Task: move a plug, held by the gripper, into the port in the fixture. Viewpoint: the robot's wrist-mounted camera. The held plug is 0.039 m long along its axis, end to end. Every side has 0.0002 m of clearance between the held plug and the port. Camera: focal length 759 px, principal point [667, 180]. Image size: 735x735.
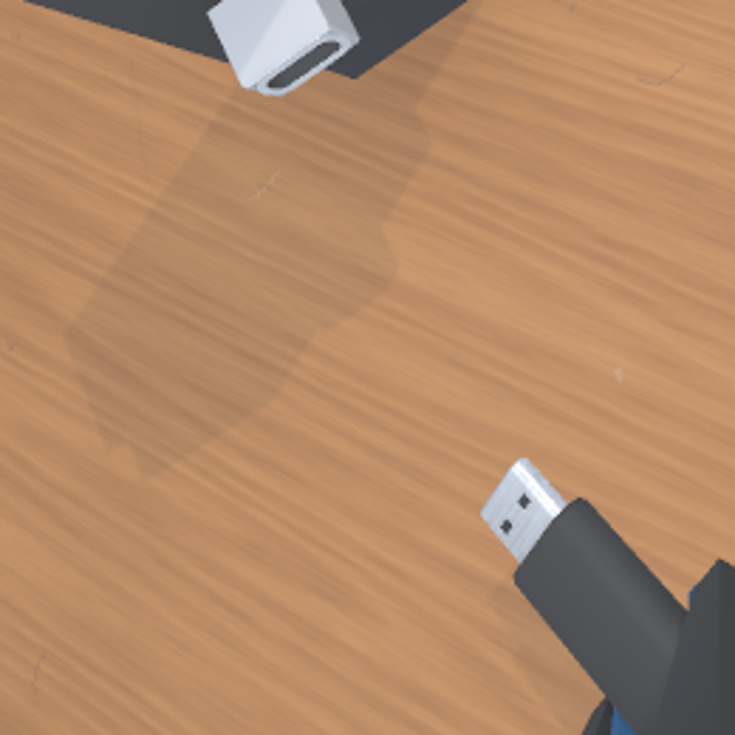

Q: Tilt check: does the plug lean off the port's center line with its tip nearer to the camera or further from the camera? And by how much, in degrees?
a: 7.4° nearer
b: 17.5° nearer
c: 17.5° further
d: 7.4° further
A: c

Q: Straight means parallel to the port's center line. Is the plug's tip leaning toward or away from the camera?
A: It's leaning away from the camera.

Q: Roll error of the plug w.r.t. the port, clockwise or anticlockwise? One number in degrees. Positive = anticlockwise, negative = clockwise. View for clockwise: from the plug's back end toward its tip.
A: 13.4

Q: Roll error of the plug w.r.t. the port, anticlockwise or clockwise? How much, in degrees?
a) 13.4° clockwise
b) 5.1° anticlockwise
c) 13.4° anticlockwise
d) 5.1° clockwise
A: c

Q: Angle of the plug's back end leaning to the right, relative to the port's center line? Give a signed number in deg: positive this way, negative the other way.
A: 13.2

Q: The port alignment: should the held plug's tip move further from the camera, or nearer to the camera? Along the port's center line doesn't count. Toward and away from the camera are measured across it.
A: Nearer

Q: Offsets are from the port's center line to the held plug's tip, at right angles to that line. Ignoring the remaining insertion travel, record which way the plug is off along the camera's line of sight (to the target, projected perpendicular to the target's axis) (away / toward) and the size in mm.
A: Away, 12 mm

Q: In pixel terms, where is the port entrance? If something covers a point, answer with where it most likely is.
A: [303, 65]

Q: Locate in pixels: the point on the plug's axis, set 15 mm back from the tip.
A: [602, 601]

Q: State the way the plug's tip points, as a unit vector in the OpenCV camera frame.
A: [-0.71, -0.60, 0.37]

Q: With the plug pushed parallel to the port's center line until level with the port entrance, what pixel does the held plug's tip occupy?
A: [321, 117]
